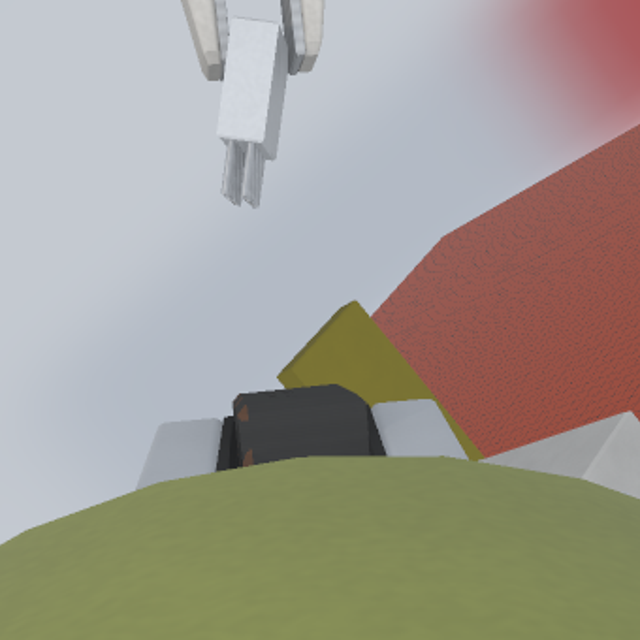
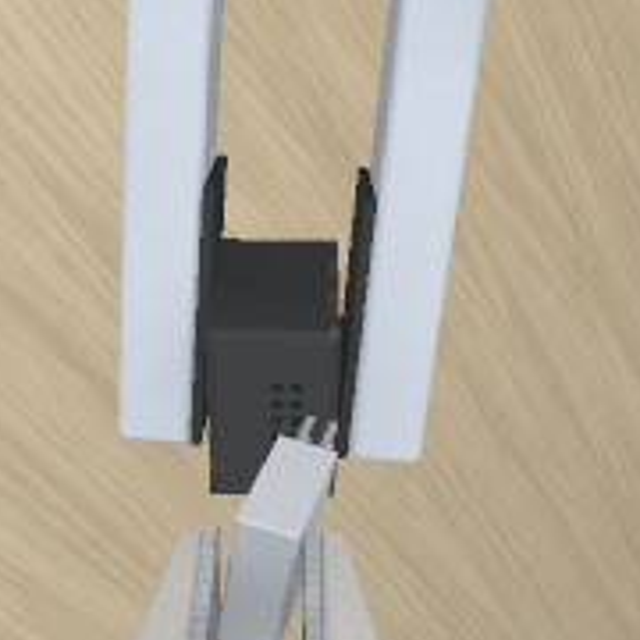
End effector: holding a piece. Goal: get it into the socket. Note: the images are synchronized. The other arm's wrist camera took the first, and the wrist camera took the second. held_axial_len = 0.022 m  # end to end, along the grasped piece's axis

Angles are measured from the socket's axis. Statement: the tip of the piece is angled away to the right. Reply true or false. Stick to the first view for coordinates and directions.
false
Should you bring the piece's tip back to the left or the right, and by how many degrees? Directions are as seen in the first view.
The right, 14°
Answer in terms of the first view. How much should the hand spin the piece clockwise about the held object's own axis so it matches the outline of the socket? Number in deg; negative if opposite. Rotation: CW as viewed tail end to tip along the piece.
-9
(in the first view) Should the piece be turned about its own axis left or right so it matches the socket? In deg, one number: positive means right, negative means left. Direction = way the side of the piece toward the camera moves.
9
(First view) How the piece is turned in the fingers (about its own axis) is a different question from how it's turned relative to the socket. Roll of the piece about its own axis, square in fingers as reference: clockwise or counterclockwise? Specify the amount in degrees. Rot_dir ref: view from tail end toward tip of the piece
Clockwise, 9°
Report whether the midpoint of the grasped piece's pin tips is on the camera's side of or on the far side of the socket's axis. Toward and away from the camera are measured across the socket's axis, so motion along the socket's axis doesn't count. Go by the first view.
Camera's side
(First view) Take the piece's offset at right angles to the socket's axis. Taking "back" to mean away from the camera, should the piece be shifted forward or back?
back
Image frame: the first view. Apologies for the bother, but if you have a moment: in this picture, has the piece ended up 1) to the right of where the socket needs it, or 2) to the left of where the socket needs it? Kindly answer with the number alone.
2
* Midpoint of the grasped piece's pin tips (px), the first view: x=240, y=201
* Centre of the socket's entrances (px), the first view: x=280, y=394
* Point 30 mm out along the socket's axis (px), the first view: x=258, y=185
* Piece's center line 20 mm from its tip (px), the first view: x=260, y=48
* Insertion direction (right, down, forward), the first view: [0.10, 0.98, 0.14]
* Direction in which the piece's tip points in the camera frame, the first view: [-0.14, 0.98, 0.12]
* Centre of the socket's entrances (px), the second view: x=286, y=430
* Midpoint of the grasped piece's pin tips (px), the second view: x=311, y=470
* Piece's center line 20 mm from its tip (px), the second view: x=260, y=581
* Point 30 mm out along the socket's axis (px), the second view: x=280, y=568
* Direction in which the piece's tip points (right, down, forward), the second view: [0.26, -0.55, 0.79]
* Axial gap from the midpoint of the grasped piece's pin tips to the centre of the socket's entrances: 2.71 cm
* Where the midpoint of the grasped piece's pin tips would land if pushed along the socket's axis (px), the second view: x=312, y=355
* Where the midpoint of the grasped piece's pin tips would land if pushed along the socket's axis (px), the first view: x=261, y=401
